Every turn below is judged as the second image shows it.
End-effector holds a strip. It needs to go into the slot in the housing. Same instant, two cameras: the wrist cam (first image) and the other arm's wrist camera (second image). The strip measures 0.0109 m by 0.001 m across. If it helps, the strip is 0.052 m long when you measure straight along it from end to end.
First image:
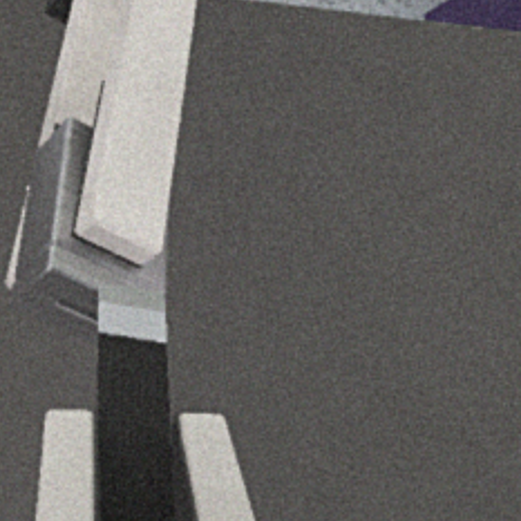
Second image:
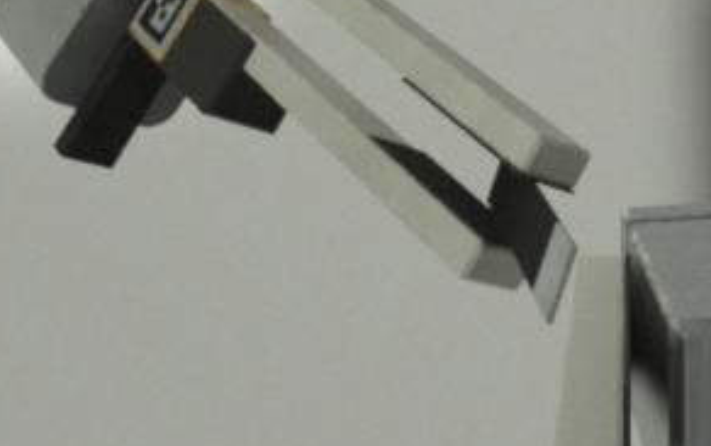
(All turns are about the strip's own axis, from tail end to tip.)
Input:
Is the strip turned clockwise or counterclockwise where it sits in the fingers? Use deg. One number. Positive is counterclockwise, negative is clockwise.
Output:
11
